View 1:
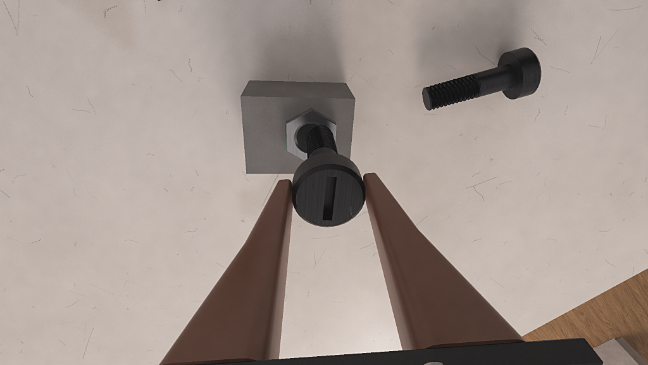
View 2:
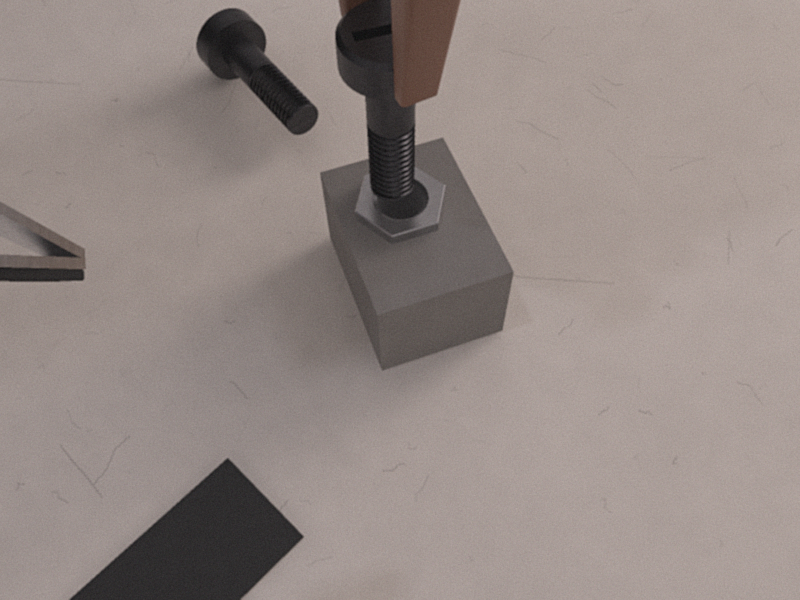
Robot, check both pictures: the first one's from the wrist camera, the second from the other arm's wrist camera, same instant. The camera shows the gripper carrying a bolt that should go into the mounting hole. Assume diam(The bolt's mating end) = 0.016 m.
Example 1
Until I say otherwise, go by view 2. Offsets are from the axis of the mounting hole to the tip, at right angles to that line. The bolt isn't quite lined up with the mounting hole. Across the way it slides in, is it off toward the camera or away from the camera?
away
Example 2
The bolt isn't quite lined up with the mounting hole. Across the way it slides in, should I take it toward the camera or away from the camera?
toward
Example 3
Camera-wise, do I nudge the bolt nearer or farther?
nearer
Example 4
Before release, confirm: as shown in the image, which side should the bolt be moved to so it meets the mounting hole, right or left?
Right
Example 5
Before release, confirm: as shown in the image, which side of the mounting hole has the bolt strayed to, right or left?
Left
